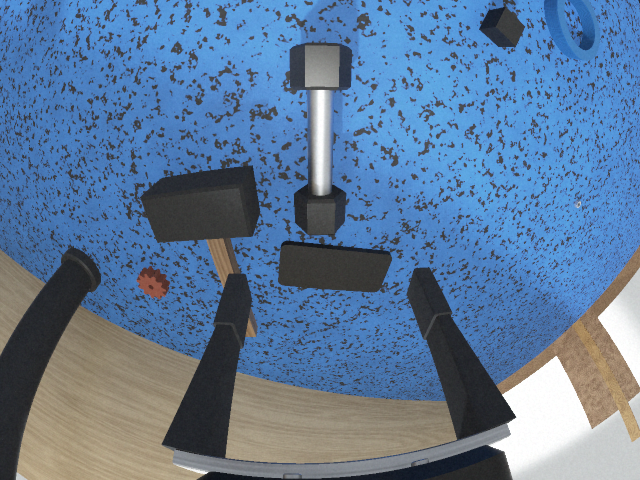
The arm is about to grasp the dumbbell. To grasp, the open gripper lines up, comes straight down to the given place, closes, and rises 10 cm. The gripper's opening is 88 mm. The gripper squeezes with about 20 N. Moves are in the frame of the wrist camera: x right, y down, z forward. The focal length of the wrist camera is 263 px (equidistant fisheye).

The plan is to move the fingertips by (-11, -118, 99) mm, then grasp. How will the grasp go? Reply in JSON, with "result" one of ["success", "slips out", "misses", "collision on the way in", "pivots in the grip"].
{"result": "success"}

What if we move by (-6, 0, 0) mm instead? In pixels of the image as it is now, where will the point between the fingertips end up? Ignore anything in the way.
(319, 285)

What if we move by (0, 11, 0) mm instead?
(331, 306)

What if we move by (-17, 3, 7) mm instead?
(300, 289)

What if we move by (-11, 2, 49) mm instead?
(312, 276)

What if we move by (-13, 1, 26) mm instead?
(308, 280)

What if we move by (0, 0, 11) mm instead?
(330, 282)

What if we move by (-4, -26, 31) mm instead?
(323, 238)

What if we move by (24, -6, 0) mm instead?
(376, 273)
